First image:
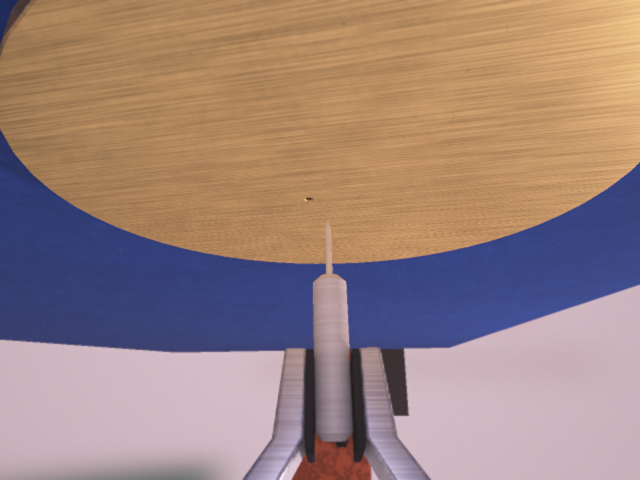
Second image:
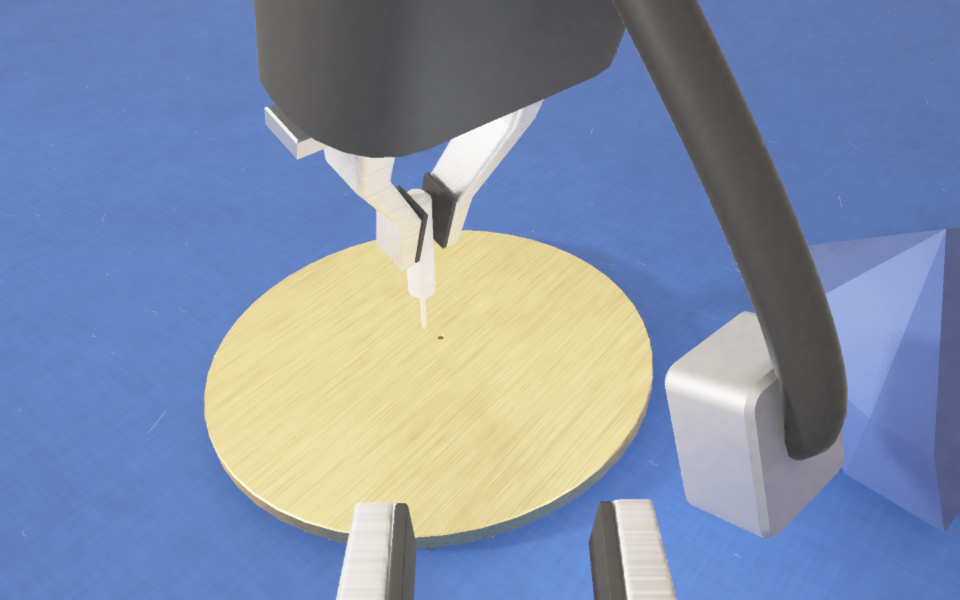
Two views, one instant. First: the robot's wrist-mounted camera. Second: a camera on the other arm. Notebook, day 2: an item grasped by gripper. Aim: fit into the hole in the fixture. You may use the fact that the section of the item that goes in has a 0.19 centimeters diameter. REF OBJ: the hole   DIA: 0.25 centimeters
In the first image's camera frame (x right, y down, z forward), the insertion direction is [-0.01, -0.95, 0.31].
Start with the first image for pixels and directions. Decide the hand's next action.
Swing the item's rear end 7° away from the viewer, pivoting on its leading end. Shift the item 5.9 mm to the left and 1.6 mm toward the viewer. Then guide it straight in.
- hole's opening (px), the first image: [309, 199]
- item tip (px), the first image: [327, 220]
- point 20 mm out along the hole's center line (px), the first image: [309, 259]
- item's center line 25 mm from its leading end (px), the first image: [329, 295]
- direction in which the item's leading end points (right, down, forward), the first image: [-0.02, -0.91, 0.41]
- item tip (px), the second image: [424, 329]
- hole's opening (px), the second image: [440, 337]
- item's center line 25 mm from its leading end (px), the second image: [421, 280]
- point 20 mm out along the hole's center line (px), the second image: [435, 297]
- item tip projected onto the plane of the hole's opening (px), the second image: [426, 342]
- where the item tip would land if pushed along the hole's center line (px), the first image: [327, 201]
